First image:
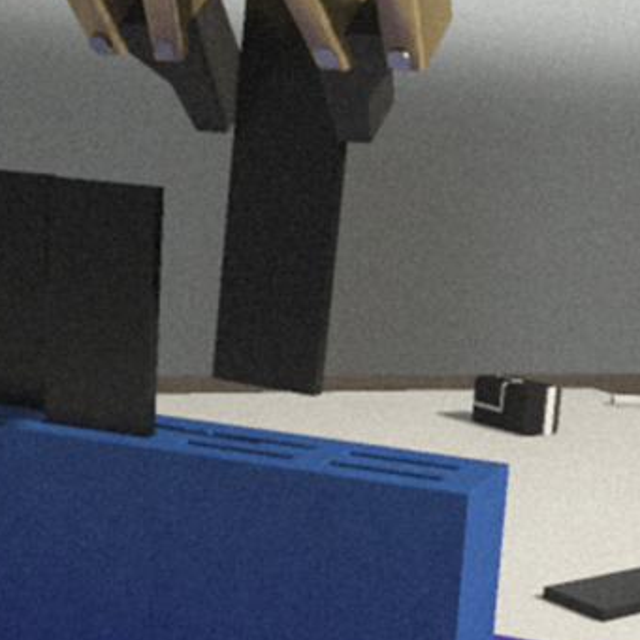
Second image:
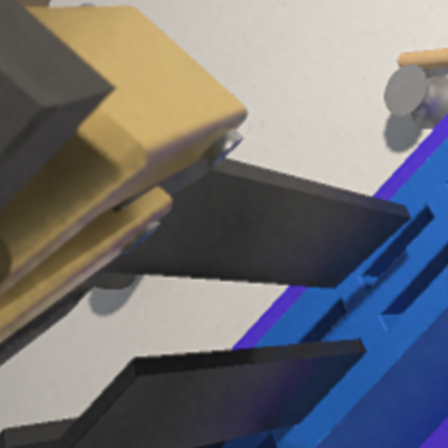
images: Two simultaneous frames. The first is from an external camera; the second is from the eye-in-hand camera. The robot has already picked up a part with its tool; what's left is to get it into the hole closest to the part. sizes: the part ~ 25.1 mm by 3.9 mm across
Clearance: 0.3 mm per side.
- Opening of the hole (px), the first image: (261, 439)
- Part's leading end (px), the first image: (266, 386)
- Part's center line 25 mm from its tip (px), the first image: (277, 273)
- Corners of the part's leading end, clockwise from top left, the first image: (211, 378), (220, 376), (321, 395), (313, 397)
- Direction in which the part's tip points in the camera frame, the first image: [-0.12, 0.97, 0.18]
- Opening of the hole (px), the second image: (396, 247)
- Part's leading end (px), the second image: (370, 247)
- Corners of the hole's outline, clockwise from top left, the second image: (425, 204), (433, 217), (366, 289), (359, 276)
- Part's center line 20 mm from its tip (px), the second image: (304, 236)
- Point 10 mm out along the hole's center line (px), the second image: (368, 244)
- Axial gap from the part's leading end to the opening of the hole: 12.6 mm
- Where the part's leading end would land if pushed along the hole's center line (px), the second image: (405, 250)
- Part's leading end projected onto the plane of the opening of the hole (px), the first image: (263, 442)

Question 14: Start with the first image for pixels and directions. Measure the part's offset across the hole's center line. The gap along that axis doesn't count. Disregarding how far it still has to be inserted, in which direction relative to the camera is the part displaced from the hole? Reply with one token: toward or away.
toward

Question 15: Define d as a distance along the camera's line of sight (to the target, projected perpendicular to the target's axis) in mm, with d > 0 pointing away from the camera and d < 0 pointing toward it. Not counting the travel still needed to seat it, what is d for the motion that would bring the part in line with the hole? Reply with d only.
3.4

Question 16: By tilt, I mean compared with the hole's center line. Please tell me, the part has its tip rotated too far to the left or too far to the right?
Too far to the left.

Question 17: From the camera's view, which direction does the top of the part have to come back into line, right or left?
Left

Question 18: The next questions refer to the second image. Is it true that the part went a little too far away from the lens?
No

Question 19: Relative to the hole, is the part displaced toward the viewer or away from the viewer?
Toward the viewer
